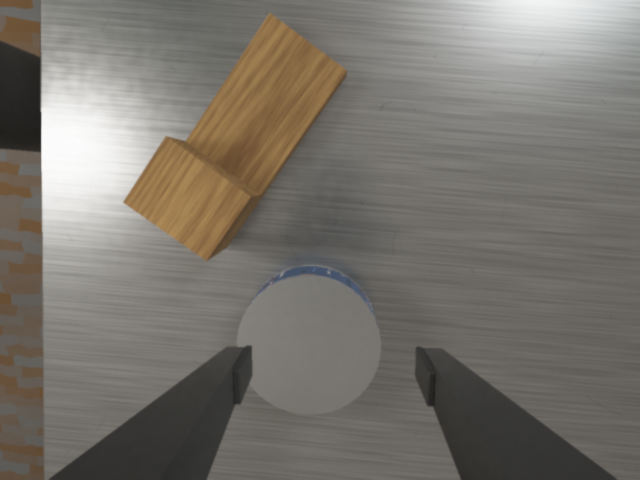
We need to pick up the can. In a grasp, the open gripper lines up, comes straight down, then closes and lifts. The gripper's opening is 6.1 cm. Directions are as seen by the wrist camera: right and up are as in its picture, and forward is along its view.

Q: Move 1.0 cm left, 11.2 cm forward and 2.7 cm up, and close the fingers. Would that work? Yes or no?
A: No

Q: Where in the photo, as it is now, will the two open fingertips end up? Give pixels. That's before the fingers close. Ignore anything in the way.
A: (263, 268) and (360, 268)

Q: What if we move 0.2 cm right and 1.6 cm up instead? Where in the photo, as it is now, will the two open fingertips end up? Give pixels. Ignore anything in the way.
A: (258, 319) and (421, 319)

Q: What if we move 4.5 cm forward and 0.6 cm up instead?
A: (266, 321) and (394, 321)

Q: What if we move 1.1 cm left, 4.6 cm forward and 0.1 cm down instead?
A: (244, 336) and (371, 337)

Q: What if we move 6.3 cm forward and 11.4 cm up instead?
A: (271, 107) and (388, 106)
